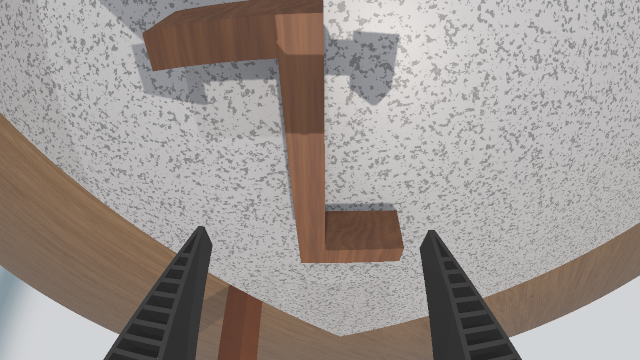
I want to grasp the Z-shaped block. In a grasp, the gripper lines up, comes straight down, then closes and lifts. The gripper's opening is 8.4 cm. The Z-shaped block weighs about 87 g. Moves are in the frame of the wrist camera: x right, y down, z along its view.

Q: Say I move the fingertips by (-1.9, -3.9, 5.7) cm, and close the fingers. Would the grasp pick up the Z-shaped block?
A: Yes.
